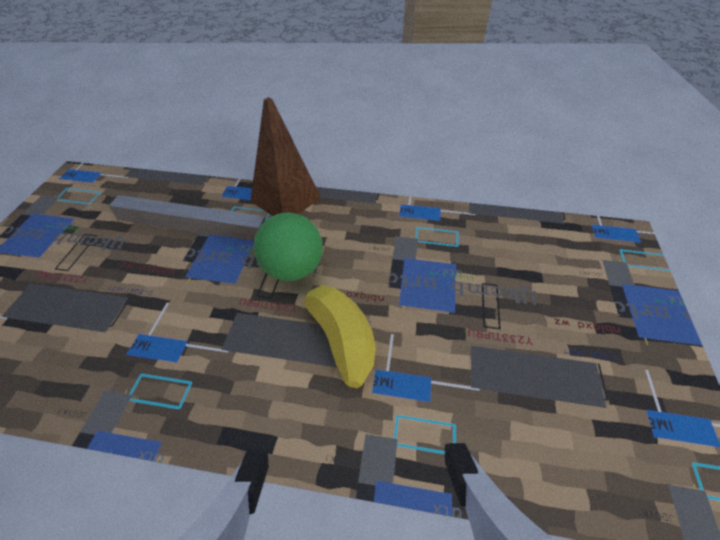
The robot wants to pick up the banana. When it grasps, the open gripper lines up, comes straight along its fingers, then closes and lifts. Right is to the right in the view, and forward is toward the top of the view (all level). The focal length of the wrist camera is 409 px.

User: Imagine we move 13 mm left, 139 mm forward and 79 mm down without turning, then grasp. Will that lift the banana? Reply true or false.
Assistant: false

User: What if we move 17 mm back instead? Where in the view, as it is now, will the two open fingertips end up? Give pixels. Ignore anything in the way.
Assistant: (261, 508) and (450, 501)

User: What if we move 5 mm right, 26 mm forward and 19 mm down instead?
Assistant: (295, 411) and (441, 407)

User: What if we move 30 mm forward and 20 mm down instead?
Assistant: (285, 404) and (429, 399)

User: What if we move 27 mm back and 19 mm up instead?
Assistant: (245, 531) and (464, 523)
